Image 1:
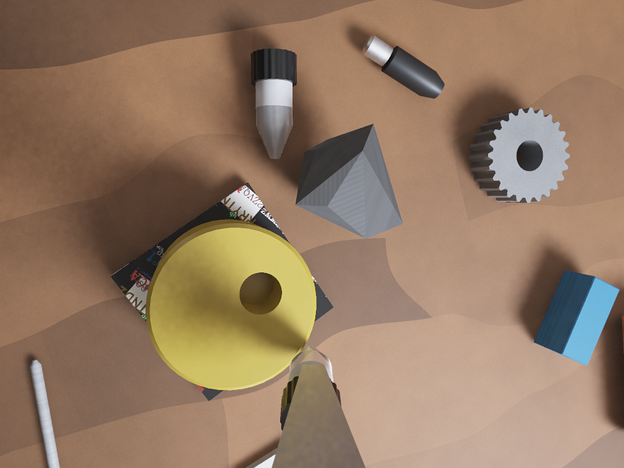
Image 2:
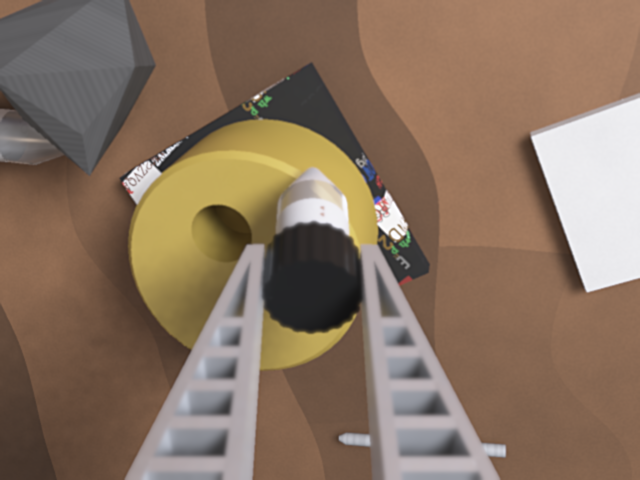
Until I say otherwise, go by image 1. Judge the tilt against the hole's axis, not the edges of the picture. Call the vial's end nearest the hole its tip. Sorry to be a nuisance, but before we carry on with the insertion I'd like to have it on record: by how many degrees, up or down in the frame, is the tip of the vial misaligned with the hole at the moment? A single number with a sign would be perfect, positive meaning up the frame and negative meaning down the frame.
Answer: +11.9°

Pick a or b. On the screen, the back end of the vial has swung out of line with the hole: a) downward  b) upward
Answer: a

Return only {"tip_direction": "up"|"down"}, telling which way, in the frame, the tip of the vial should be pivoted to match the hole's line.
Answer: {"tip_direction": "down"}

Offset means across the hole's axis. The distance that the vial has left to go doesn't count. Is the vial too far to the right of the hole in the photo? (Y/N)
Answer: Y

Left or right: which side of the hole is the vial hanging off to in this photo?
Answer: right

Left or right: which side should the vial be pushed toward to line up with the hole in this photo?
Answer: left

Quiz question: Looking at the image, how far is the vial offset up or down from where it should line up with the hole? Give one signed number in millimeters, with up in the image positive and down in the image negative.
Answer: -25.1 mm

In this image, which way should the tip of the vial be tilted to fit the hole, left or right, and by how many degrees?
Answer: Left, 13.0 degrees

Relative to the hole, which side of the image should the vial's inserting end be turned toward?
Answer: Left
